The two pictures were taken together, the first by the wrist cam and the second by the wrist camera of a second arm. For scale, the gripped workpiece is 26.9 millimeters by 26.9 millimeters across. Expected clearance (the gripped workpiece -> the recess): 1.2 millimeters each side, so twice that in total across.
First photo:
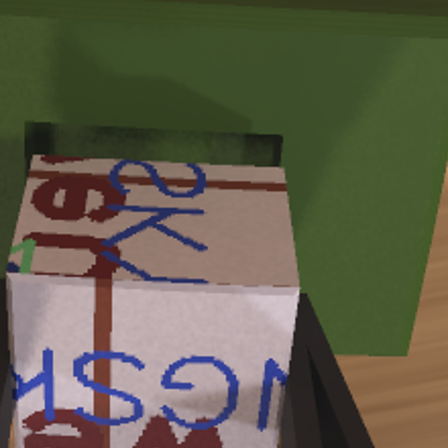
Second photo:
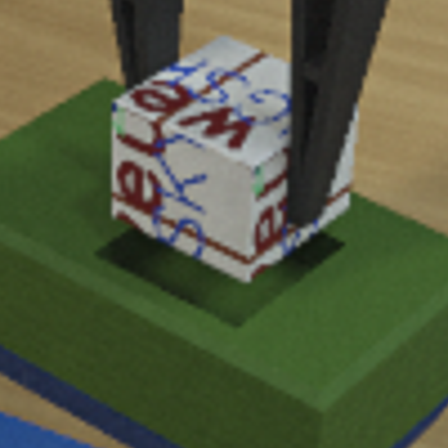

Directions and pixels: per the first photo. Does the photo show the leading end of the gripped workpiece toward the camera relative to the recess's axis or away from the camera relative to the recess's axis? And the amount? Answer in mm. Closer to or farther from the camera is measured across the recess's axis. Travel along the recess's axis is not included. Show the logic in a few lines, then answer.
The first photo: leading end at (153, 258), recess at (148, 234)
The second photo: leading end at (231, 213), recess at (220, 248)
Let g be the gap along the axis, d the offset away from the first photo's camera, and s the offset to the right in the first photo
s ≈ 0.7 mm
In the first photo it looks 2.8 mm out along the axis: 0.58 g + 0.81 d = 2.8
In the second photo it looks 5.7 mm out along the axis: 0.81 g - 0.47 d - 0.35 s = 5.7
Solving: g = 6.6 mm, d = -1.3 mm
So: toward, 1.3 mm

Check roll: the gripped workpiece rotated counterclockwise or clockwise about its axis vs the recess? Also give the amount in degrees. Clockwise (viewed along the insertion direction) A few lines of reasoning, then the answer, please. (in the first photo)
Across its leading end, its midline runs from (40, 252) to (267, 263)
Matched to the recess, that would run from (40, 252) to (267, 263)
So it's rolled about 0°
So: 0 degrees
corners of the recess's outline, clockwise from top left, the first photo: (24, 121), (283, 135), (260, 332), (29, 320)
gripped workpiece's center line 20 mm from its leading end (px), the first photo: (148, 378)
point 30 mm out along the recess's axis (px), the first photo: (139, 410)
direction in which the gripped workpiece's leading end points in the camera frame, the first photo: [-0.02, -0.38, 0.92]
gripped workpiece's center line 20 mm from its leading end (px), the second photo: (236, 106)
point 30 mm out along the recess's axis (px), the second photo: (228, 89)
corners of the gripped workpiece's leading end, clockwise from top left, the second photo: (117, 217), (217, 150), (343, 209), (246, 282)
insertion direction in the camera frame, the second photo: [-0.05, 0.77, 0.64]
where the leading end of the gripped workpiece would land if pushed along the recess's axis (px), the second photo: (229, 246)
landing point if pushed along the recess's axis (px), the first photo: (155, 225)

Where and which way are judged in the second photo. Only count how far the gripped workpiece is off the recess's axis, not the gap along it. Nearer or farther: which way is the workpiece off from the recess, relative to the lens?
Farther
